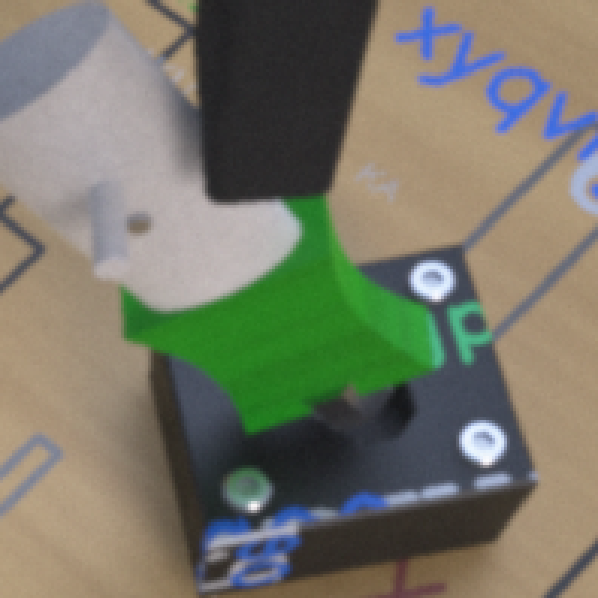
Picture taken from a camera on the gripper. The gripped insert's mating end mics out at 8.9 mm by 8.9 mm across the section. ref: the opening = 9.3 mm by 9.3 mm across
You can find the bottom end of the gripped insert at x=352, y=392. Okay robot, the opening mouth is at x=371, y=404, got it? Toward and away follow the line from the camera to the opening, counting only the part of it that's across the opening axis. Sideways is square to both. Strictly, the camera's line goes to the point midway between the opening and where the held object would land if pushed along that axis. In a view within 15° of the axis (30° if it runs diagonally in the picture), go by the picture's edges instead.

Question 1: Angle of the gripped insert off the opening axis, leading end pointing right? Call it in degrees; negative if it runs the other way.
29
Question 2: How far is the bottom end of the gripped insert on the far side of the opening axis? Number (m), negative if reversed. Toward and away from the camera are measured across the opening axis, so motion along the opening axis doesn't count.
-0.0024
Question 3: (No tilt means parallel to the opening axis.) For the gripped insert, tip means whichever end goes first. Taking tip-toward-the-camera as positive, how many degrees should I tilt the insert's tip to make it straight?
17 degrees
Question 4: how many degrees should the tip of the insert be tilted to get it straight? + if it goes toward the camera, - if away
+17°
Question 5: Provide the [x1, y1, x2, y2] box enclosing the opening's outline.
[329, 367, 413, 441]
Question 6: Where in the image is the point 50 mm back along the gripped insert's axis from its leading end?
x=115, y=166
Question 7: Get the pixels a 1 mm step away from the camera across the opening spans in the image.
7.7
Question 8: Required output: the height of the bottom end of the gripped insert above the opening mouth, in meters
0.0051 m
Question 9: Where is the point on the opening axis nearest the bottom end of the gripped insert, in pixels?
x=380, y=380
